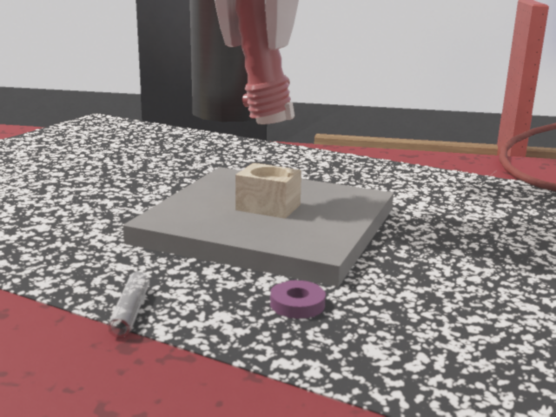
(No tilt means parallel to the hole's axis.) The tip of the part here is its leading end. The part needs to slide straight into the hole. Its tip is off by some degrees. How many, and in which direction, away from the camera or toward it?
4 degrees, toward the camera.
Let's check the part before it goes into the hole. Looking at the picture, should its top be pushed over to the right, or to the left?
Right
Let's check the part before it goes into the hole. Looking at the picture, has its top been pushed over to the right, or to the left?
Left
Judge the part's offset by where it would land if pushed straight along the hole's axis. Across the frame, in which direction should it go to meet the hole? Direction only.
left
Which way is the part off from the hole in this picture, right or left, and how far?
Right, 1.8 mm
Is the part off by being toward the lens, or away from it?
Away from the lens, 8.1 mm.
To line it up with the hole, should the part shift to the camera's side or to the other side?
the camera's side
